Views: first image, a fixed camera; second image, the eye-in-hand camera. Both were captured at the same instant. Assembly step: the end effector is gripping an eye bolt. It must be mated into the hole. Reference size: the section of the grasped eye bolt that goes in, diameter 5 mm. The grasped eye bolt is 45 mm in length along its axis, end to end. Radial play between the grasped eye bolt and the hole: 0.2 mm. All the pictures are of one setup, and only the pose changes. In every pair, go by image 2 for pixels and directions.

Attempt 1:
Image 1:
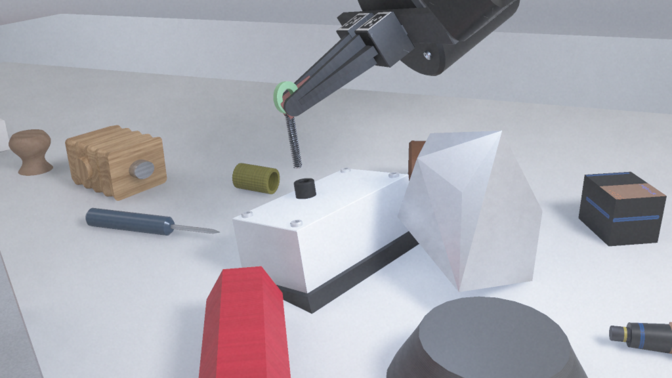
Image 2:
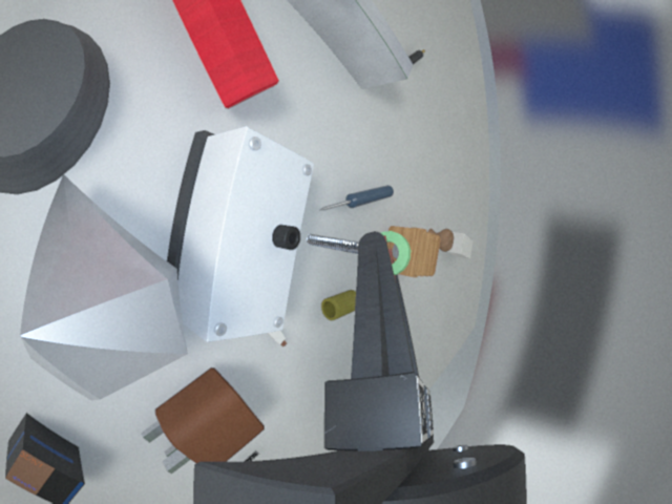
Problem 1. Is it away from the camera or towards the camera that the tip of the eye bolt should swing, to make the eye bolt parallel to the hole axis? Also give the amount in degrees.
0.0 degrees

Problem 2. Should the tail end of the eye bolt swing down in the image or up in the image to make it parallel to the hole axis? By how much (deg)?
0.0 degrees

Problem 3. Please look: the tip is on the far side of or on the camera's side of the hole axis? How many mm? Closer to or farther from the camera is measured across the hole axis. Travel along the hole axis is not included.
Far side, 1.7 mm
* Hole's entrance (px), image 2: [293, 238]
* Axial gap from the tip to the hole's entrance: 7.6 mm

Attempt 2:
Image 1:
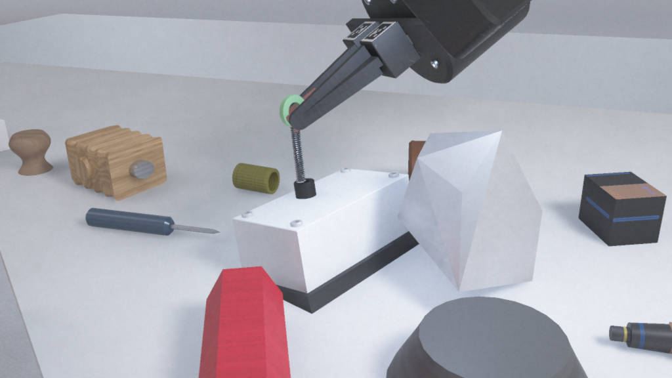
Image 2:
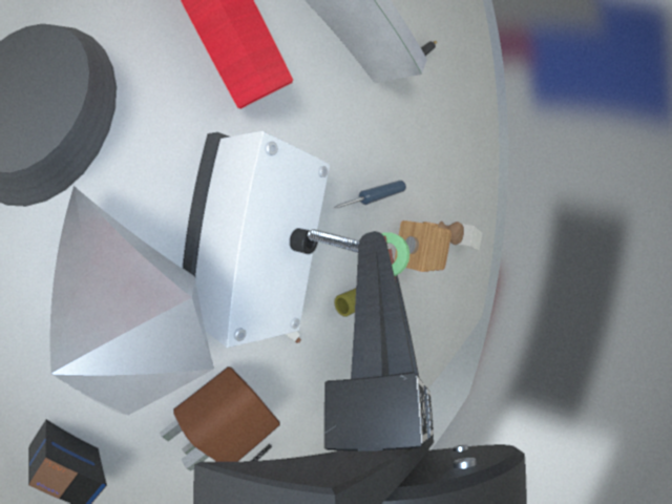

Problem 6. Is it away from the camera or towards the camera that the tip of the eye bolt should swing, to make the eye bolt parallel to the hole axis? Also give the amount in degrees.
Towards, 1.1 degrees

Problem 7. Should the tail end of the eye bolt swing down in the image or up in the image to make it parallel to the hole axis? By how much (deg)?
Up, 2.7 degrees

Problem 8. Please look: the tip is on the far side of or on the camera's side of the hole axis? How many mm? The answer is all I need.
Camera's side, 2.1 mm
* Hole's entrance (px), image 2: [311, 242]
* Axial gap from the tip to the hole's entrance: 1.1 mm
